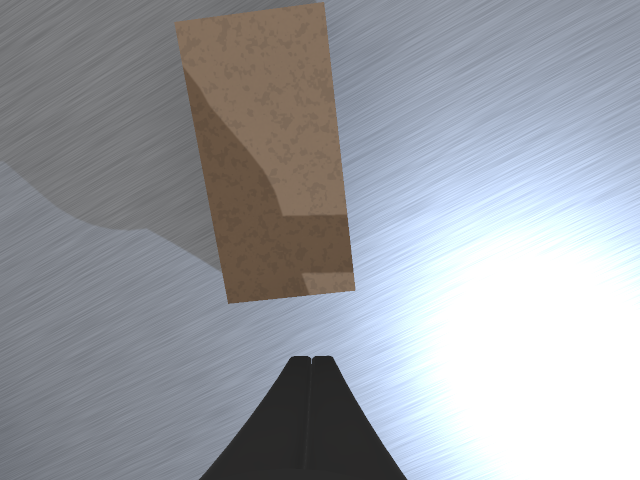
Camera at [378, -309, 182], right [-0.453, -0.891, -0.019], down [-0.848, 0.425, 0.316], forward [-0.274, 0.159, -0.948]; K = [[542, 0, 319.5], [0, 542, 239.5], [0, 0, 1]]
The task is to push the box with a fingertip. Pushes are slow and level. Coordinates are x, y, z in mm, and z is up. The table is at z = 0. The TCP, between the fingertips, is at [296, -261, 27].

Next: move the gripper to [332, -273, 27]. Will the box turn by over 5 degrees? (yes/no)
no

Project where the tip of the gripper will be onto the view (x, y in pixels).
[293, 256]

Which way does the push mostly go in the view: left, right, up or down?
up

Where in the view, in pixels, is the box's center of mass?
[278, 153]
